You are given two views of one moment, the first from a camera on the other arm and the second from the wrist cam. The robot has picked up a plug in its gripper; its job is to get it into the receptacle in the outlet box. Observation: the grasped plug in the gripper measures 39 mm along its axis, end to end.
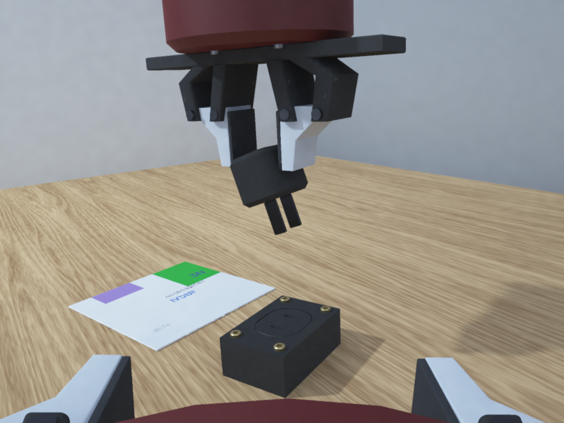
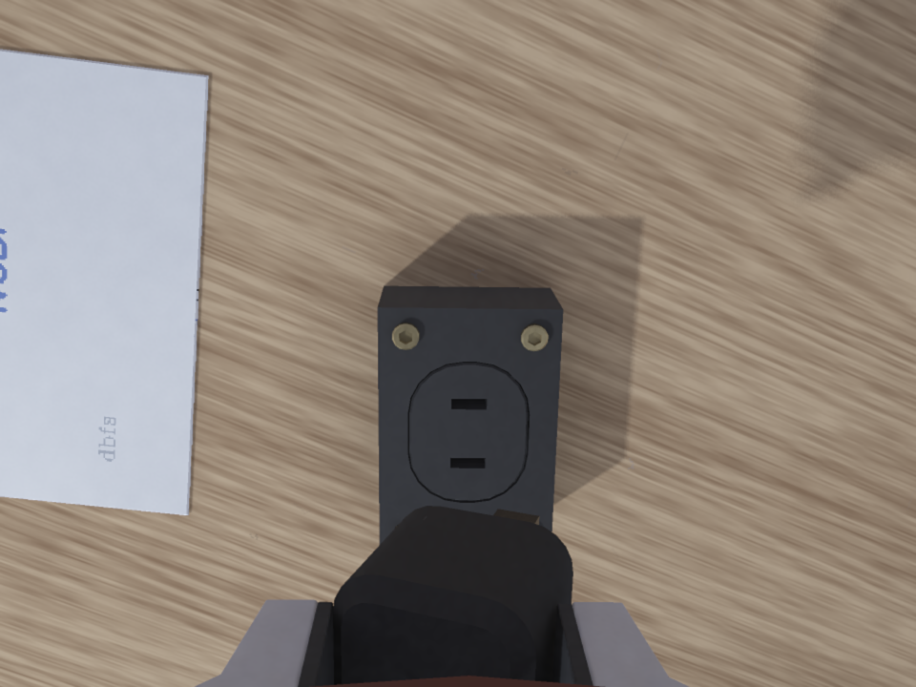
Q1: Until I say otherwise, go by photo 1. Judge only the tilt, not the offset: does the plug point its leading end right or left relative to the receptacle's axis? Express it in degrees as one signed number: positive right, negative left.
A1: 16
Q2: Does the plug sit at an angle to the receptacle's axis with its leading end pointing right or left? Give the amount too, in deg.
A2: 16 degrees right
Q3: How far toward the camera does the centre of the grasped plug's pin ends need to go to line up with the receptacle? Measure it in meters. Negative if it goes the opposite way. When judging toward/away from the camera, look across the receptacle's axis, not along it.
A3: -0.003
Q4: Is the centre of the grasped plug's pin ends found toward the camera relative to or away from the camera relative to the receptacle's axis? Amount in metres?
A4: 0.003 m toward
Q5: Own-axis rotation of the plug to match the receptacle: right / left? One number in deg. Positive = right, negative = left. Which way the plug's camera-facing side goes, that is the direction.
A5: 0
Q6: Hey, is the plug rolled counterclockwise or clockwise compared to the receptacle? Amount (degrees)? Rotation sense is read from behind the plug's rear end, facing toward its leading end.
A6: 0 degrees
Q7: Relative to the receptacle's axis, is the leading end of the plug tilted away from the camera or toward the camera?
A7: toward
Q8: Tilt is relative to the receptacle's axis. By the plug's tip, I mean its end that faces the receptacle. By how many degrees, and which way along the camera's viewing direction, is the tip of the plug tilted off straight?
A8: 13° toward the camera
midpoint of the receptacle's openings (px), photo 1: (283, 321)
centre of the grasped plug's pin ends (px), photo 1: (288, 230)
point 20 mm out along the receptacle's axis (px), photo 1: (281, 284)
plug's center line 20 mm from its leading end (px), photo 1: (274, 189)
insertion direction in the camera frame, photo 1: [0.05, 0.97, 0.25]
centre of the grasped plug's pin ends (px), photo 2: (517, 555)
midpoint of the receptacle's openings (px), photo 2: (468, 433)
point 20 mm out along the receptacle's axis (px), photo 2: (472, 475)
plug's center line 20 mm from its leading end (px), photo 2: (475, 626)
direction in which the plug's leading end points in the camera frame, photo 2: [0.33, -0.23, 0.91]
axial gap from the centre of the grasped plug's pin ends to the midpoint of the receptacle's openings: 0.048 m
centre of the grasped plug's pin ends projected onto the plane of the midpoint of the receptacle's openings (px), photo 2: (496, 434)
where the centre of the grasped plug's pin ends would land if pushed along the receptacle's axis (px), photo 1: (293, 324)
